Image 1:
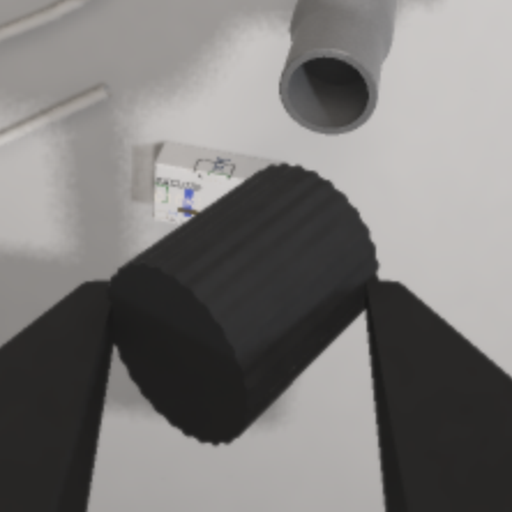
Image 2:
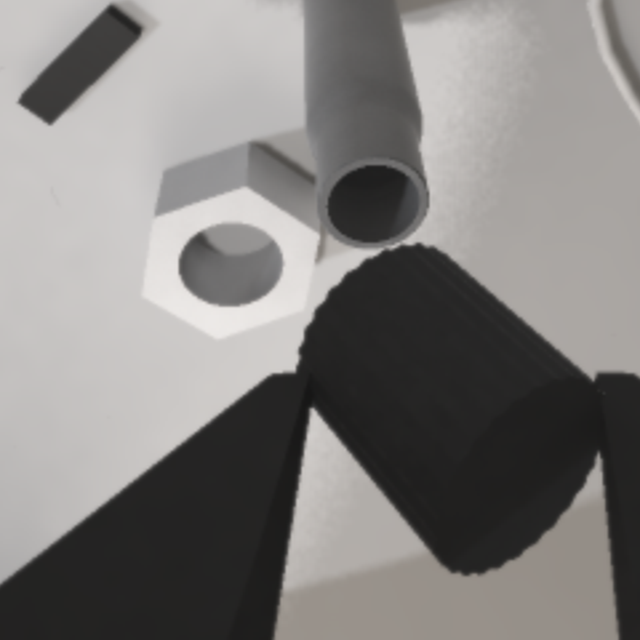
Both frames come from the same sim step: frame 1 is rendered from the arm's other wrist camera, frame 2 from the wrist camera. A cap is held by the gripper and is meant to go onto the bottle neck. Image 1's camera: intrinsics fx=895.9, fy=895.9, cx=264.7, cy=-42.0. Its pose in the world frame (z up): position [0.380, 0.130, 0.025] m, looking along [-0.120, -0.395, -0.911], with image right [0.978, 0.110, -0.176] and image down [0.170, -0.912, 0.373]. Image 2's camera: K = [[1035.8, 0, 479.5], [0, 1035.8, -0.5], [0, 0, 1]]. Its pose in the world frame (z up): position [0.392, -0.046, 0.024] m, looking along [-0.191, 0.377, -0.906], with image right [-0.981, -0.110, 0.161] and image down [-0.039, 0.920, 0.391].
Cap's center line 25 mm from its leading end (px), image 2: (508, 458)
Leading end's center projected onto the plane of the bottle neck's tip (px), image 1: (333, 115)
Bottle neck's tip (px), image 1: (327, 93)
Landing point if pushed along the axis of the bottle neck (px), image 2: (365, 180)
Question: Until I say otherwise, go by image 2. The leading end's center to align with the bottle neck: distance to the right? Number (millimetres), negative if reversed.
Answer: +0.8
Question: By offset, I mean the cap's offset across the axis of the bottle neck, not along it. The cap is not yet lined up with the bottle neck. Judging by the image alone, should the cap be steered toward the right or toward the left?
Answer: Toward the right
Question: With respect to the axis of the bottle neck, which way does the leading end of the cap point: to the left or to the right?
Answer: Left
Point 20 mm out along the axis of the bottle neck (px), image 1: (313, 157)
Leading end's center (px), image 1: (308, 240)
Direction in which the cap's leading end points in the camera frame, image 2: [-0.62, -0.34, 0.71]
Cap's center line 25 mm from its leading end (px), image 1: (188, 340)
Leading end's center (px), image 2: (382, 329)
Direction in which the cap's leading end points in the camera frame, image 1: [0.63, -0.27, 0.73]
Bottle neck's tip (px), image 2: (373, 204)
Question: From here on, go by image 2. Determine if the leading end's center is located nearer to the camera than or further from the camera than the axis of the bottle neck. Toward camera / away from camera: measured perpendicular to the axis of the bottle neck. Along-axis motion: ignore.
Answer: Nearer
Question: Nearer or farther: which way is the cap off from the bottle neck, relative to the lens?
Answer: Nearer
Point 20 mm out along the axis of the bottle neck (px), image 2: (383, 285)
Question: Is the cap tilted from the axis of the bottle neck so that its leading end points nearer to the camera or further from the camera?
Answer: Nearer
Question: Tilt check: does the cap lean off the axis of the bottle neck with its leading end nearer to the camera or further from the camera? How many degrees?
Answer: Nearer, 3 degrees
